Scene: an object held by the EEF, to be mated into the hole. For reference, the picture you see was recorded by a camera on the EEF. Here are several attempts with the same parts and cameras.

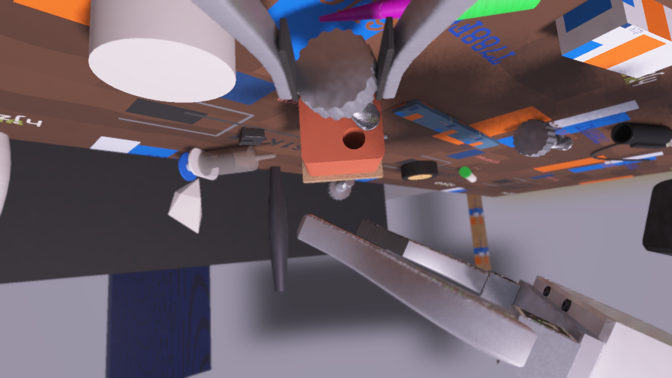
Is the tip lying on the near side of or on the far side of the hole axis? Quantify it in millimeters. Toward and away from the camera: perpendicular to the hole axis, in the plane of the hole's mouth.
far side, 1.6 mm
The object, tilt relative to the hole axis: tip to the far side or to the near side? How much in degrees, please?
far side, 4 degrees
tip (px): (368, 118)
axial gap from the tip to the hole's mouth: 28.7 mm

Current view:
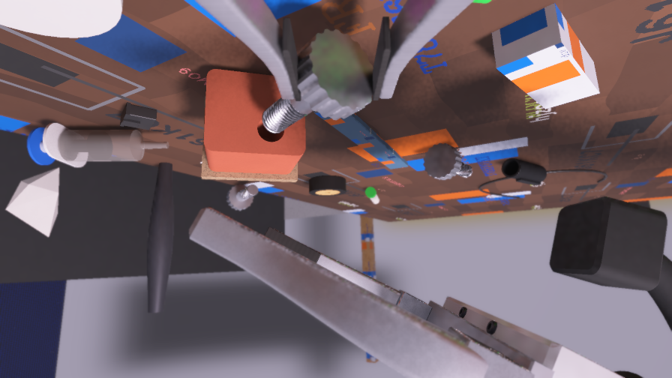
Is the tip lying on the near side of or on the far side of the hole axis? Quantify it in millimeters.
far side, 1.6 mm
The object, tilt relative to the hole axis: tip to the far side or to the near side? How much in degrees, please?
near side, 7 degrees
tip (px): (273, 121)
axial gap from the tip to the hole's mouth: 6.1 mm

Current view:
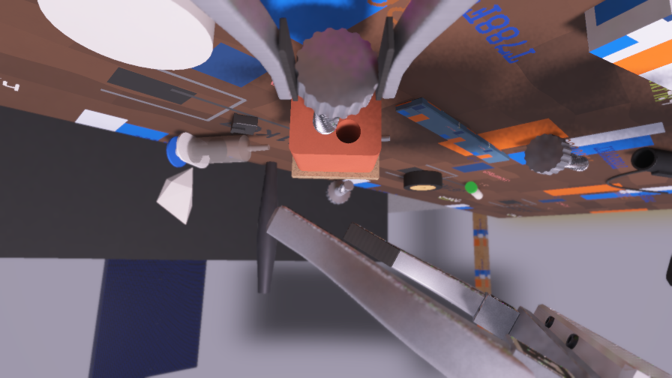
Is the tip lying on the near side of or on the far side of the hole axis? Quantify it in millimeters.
far side, 1.2 mm
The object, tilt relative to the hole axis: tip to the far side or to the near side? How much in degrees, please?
0 degrees
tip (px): (324, 122)
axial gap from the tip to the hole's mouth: 8.7 mm

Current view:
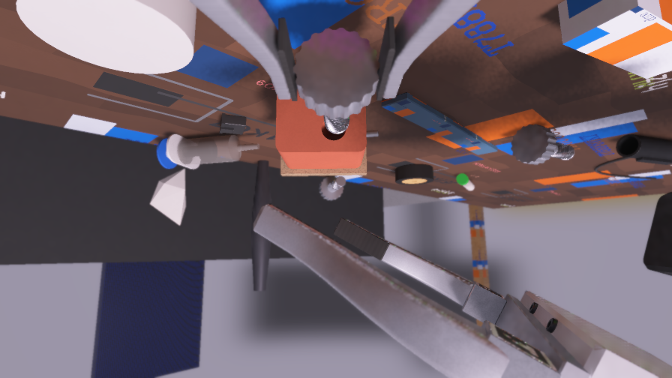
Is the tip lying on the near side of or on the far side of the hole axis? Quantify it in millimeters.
near side, 0.7 mm
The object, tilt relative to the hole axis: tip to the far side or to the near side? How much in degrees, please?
0 degrees
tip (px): (336, 122)
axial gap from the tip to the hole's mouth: 10.7 mm
